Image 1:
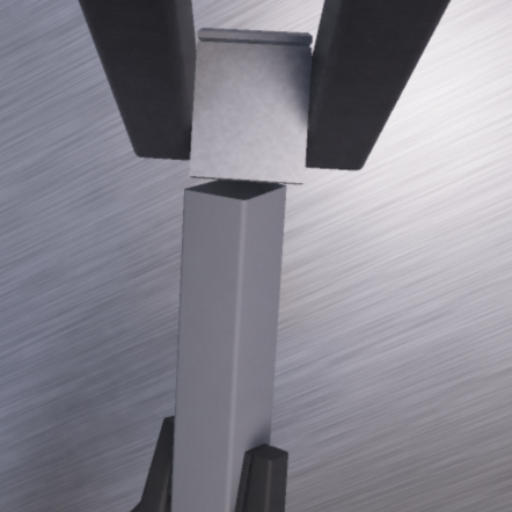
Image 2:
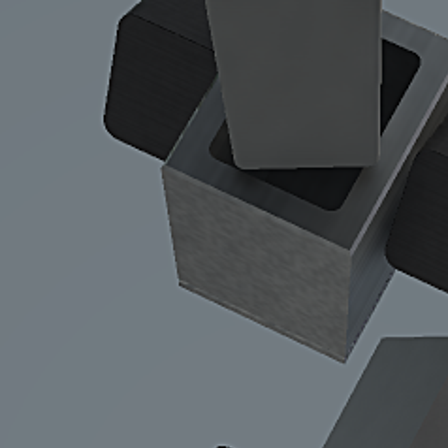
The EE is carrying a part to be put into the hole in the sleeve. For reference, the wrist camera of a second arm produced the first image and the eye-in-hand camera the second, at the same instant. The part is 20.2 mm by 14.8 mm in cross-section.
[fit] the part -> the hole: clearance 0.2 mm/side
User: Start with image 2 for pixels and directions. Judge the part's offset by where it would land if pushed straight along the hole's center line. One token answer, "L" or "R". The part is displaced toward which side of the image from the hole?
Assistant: L
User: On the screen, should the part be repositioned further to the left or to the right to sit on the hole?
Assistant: It should be repositioned further to the right.
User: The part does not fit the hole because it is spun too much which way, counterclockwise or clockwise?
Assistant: counterclockwise
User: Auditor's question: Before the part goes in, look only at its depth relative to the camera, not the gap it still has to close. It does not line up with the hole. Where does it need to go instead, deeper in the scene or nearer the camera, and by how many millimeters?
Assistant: Nearer the camera, 2 mm
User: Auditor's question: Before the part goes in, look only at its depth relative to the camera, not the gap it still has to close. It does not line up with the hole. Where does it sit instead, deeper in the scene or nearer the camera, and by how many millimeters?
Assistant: Deeper in the scene, 2 mm
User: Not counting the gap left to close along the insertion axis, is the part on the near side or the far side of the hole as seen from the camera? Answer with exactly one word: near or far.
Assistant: far
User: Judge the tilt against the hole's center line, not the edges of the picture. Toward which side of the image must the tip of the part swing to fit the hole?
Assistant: Left
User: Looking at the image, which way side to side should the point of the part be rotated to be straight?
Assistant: Left
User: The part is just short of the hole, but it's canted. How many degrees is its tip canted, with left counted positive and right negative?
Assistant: -2°
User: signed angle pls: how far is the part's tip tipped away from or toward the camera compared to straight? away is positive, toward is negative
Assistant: +5°
